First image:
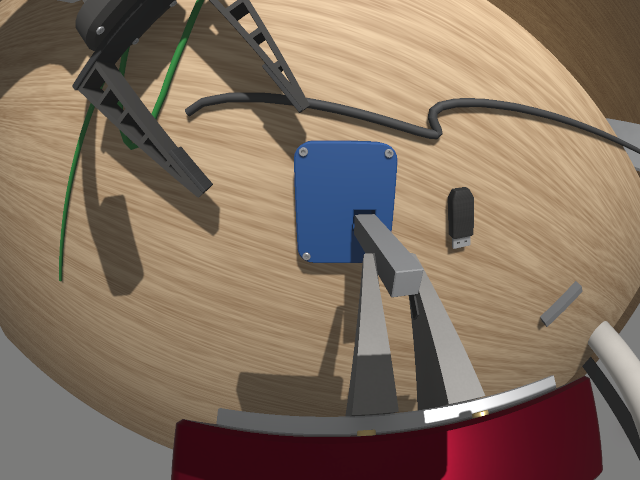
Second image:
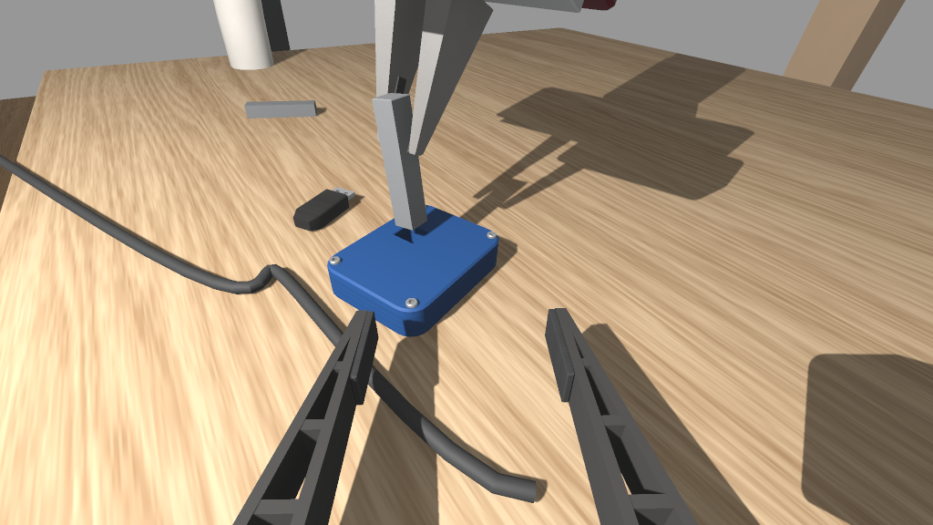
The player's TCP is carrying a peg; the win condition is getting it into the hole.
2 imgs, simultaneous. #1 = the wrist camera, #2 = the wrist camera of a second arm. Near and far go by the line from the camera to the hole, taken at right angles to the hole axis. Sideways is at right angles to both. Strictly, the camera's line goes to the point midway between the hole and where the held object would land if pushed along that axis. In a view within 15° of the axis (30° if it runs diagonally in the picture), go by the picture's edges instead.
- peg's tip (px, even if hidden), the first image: [364, 223]
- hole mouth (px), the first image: [364, 220]
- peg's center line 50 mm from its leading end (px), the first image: [397, 268]
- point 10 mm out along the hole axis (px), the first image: [366, 227]
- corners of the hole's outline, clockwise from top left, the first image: [353, 210], [375, 210], [374, 231], [352, 231]
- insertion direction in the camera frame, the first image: [0.00, -0.43, 0.90]
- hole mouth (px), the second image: [411, 232]
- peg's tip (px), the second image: [411, 223]
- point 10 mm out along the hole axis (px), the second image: [410, 216]
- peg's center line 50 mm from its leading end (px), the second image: [395, 122]
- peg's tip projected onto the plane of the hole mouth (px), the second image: [412, 233]
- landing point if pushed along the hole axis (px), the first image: [362, 220]
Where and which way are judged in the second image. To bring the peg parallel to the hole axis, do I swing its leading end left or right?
left
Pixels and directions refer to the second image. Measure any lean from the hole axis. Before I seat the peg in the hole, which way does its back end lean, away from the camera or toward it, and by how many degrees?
Away from the camera, by 6 degrees.
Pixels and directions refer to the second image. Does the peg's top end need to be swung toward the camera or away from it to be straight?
The top end needs to be swung toward the camera.
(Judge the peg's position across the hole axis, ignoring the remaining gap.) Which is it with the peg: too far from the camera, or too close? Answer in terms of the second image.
Too close to the camera, 1.0 mm.
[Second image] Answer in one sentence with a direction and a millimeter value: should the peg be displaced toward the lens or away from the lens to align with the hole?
It should be displaced 1.0 mm away from the lens.
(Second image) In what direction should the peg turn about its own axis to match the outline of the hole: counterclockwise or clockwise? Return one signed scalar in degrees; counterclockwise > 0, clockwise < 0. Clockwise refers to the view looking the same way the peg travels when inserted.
0
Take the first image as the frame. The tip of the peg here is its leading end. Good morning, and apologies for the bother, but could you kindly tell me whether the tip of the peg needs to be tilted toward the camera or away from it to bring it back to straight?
Away
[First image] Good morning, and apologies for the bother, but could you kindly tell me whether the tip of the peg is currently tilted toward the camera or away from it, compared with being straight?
Toward
